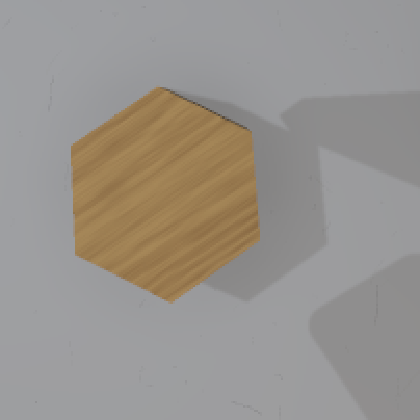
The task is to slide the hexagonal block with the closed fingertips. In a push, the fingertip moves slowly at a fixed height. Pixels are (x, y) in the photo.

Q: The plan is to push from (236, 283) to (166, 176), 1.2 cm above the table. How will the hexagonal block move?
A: It slides along with almost no turn.
